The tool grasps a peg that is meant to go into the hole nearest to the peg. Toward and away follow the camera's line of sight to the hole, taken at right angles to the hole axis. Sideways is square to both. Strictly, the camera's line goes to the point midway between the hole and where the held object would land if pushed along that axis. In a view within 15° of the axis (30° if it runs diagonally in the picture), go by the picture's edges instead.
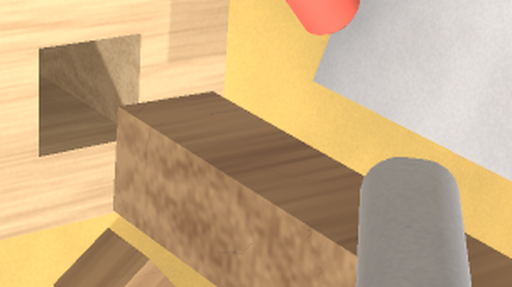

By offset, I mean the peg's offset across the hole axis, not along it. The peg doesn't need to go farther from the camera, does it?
No, it doesn't.
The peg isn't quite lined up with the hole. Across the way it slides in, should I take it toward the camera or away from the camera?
toward
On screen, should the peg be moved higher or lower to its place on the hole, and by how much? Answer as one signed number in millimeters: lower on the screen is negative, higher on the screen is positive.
+1.2 mm
